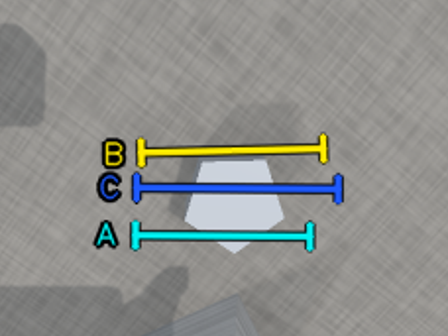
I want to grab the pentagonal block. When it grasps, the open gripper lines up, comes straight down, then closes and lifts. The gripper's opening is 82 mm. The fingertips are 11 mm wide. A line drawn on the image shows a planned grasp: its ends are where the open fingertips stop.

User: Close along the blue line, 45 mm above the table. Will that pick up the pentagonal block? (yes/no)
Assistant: no
